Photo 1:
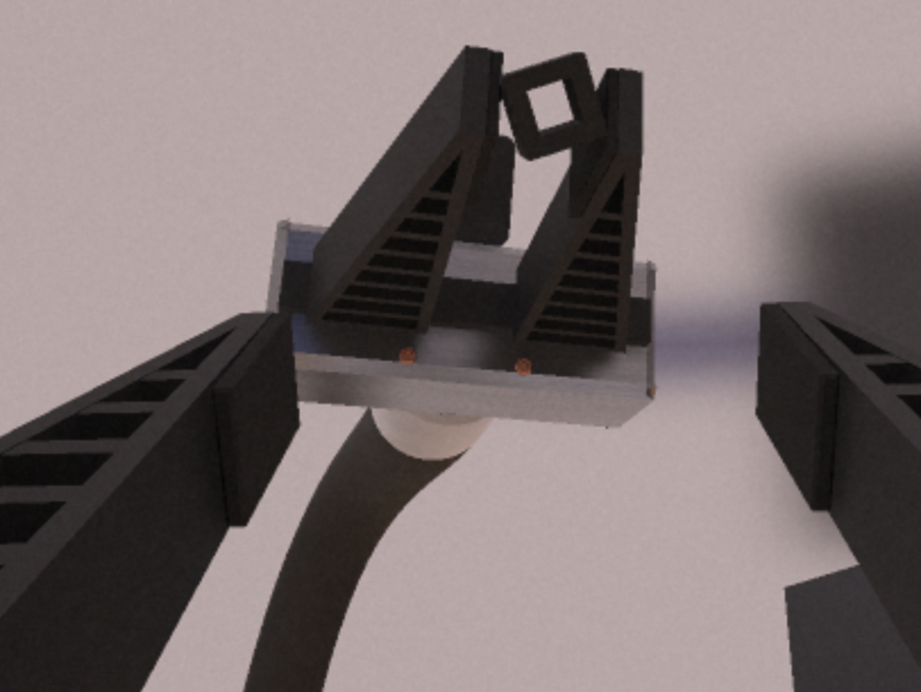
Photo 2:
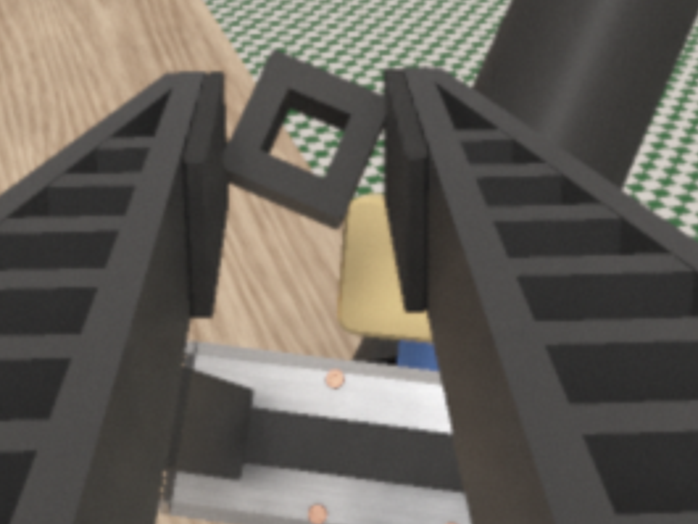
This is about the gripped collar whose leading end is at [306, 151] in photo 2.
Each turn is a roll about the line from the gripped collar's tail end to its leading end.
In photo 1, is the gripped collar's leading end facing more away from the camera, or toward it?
toward

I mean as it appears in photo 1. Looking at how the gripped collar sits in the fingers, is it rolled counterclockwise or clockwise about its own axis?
counterclockwise
